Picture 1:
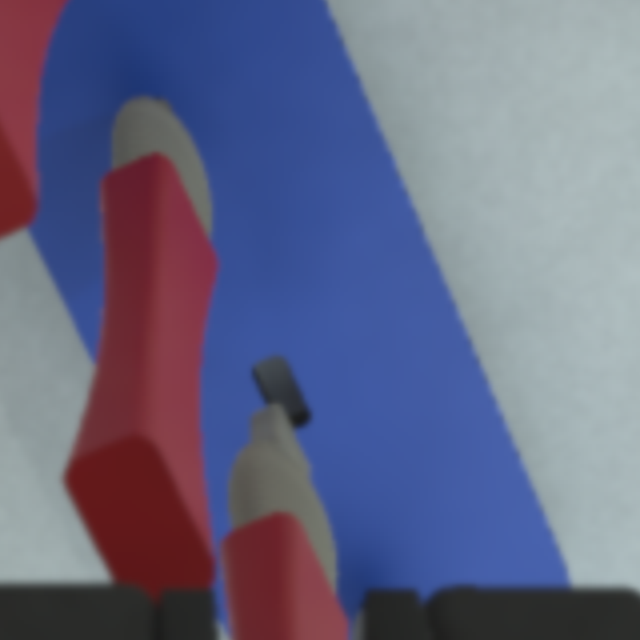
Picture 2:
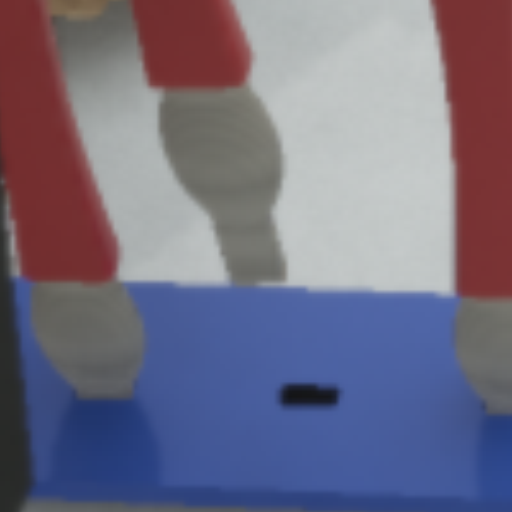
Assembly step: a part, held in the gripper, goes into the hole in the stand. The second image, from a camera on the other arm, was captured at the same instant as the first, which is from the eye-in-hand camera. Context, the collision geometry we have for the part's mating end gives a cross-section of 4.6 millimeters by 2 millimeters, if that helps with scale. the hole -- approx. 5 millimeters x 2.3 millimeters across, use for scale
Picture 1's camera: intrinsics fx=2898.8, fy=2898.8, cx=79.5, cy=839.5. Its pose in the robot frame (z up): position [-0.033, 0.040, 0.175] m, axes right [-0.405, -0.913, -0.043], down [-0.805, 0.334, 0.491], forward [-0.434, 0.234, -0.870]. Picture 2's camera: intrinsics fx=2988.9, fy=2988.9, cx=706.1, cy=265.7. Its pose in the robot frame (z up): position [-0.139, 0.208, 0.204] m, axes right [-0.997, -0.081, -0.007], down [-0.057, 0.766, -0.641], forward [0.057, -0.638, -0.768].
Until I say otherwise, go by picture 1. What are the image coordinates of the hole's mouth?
[281, 394]

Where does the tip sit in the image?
[280, 443]

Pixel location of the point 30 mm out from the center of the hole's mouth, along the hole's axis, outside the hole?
[291, 600]

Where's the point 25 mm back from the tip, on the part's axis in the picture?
[284, 601]

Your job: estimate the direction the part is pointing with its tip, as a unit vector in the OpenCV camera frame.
[0.05, -0.43, 0.90]

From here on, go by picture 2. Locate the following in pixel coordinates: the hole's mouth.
[309, 396]

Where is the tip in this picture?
[259, 276]

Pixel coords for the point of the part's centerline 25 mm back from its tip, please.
[195, 52]

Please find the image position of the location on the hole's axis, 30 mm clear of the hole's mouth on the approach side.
[265, 154]

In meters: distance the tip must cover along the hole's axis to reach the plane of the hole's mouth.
0.0145 m

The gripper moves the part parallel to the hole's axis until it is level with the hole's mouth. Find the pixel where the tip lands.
[280, 388]

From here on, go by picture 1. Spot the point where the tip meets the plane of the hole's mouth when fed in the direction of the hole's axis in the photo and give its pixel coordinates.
[275, 353]

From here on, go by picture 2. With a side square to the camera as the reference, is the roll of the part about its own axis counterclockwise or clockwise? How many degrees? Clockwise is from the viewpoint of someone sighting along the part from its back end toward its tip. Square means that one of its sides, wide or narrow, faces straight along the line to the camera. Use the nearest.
Unclear from this view: probably between 37 degrees clockwise and 10 degrees clockwise. A closer look or another angle would help.

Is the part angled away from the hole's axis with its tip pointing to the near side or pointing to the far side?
near side

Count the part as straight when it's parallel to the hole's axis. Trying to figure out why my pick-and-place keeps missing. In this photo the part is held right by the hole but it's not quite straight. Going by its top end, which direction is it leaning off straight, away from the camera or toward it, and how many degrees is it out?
Away from the camera, 2°

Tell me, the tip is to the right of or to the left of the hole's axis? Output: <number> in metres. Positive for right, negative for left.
-0.0022

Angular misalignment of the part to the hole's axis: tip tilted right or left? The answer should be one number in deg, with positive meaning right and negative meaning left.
3

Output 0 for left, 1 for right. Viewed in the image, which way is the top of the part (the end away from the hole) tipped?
0

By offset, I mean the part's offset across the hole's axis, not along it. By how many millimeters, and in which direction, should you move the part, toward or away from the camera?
1.4 mm toward the camera
